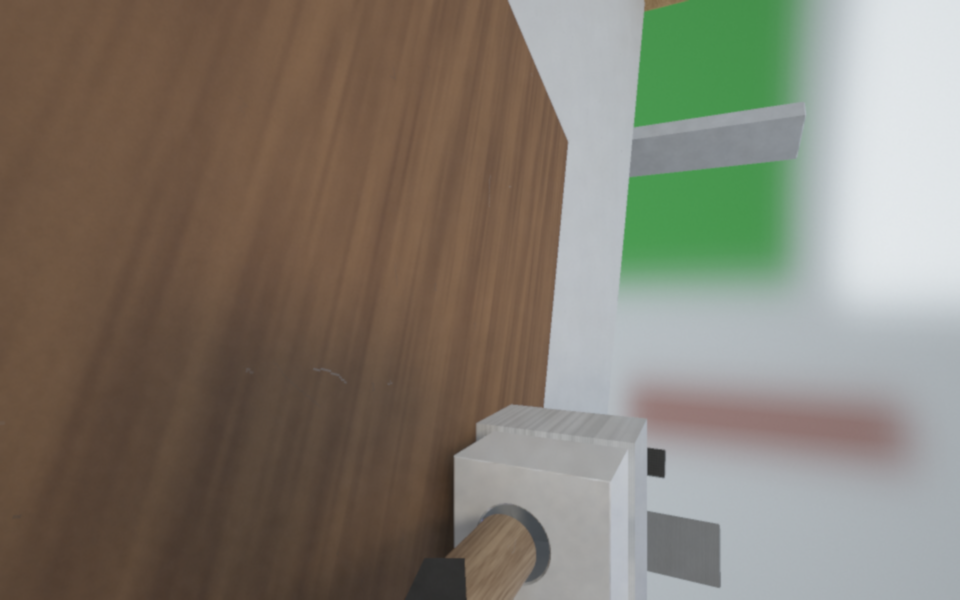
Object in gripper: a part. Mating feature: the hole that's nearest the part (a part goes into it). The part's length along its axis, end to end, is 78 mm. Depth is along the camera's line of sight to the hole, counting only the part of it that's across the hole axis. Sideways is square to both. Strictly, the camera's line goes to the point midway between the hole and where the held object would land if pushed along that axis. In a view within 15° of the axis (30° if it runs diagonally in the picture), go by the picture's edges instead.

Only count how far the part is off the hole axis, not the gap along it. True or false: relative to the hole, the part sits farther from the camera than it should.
True
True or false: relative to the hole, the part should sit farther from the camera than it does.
False
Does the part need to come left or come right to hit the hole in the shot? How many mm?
Right, 1.2 mm
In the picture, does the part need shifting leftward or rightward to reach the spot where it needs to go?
It needs shifting rightward.
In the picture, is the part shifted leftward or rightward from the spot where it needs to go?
It's shifted leftward.
